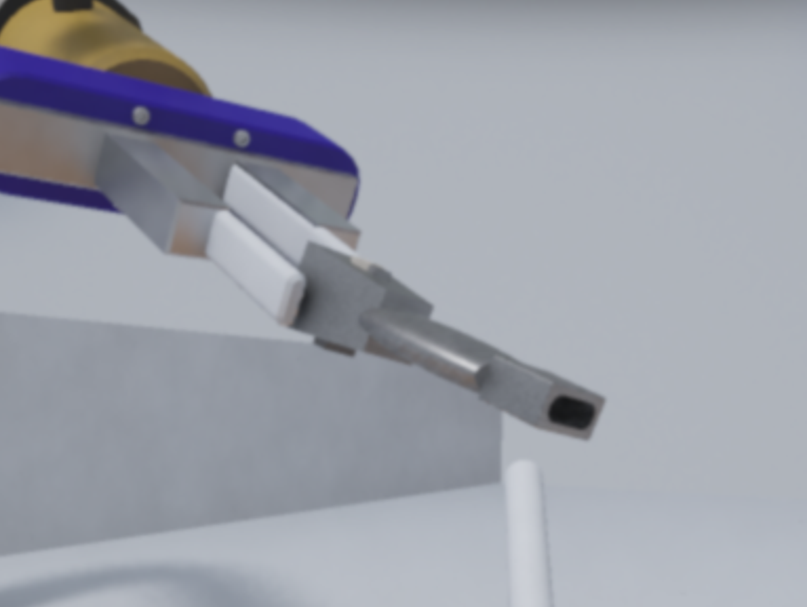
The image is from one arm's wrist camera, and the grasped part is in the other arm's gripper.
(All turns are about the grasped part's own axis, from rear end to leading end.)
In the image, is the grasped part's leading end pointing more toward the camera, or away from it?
Toward
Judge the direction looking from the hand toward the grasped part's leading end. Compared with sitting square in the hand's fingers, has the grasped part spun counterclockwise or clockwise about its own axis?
Counterclockwise
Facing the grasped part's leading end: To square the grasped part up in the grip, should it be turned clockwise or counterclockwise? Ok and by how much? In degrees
Counterclockwise, 9.2°
